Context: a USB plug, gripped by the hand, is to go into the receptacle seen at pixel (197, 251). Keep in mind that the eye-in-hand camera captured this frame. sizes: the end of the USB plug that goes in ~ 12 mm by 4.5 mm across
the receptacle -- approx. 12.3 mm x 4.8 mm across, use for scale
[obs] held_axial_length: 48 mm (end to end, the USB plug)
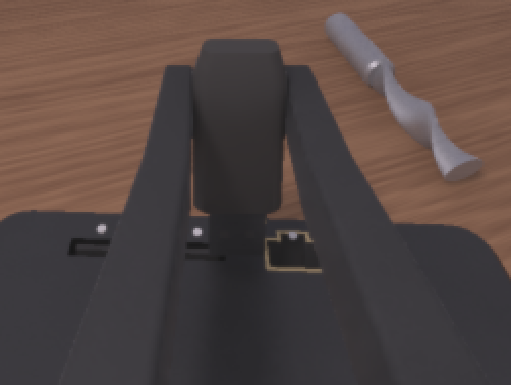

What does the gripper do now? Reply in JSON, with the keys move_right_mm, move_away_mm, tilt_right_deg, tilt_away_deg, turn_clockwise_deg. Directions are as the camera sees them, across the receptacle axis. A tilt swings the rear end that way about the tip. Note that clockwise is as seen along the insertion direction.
{"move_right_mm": -8.4, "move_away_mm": 0.6, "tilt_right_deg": 2, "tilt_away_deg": 0, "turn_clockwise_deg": 0}
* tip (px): (236, 248)
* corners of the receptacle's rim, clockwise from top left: (169, 241), (224, 243), (225, 260), (168, 258)
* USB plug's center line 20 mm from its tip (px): (237, 169)
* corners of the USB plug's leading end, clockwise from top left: (208, 240), (263, 240), (265, 256), (208, 256)
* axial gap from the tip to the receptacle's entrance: 2.3 mm
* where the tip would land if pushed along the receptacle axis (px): (235, 256)
